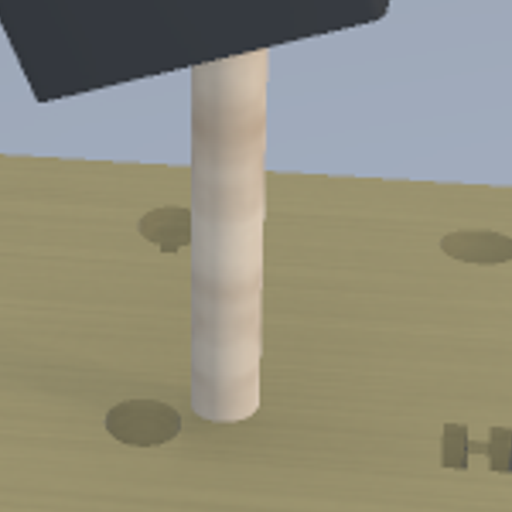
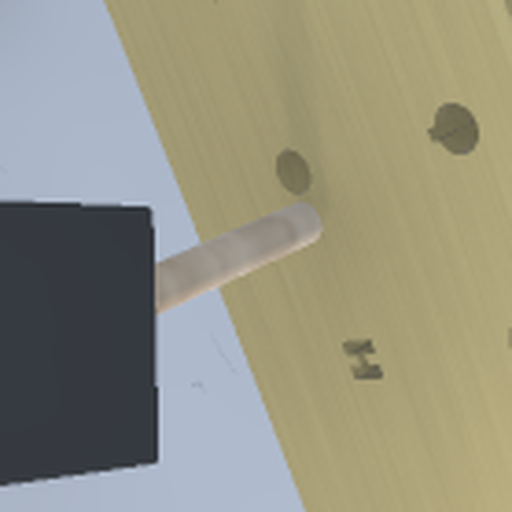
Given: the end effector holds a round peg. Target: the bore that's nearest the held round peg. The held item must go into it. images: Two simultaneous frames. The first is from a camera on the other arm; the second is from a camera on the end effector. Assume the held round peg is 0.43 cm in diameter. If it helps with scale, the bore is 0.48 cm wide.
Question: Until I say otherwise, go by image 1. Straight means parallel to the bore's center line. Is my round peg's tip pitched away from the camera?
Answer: No.
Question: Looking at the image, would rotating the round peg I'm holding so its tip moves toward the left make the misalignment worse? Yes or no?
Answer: No
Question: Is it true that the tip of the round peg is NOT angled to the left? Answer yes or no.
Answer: yes
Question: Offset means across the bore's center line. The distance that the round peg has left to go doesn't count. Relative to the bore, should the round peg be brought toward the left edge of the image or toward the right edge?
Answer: It should be brought toward the left edge.
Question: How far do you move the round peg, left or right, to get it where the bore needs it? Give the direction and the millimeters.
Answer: 5.0 mm left
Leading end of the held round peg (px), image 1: x=224, y=401
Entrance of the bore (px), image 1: x=143, y=422
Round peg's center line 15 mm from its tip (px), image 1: x=227, y=193
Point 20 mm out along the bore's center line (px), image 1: x=154, y=149
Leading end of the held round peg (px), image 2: x=305, y=222
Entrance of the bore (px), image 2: x=293, y=172
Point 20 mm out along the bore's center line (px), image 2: x=143, y=242
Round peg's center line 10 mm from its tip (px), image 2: x=236, y=253
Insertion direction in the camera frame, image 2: [0.73, -0.42, 0.53]
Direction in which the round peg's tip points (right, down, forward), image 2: [0.73, -0.38, 0.57]
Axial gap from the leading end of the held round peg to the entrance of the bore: 1.5 mm
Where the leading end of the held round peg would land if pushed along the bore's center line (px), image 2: x=315, y=217
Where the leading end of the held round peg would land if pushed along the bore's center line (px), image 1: x=223, y=421
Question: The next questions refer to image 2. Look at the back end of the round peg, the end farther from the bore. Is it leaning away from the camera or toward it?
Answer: Toward it
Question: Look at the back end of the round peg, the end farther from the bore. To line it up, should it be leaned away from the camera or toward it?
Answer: Away
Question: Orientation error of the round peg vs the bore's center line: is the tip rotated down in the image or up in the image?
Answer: Down
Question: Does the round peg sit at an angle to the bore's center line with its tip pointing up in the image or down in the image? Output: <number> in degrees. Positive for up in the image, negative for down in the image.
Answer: -2
